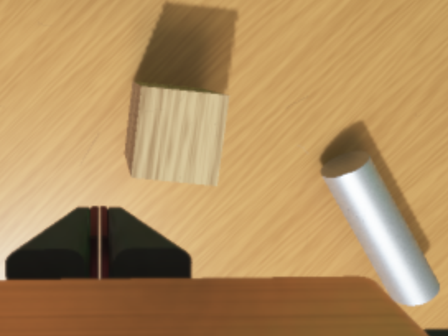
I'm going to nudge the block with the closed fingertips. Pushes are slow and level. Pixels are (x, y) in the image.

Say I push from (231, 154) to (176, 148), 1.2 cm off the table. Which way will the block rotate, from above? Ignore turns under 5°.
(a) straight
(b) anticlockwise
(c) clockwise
c

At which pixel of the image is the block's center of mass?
(170, 128)

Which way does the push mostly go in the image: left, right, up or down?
left
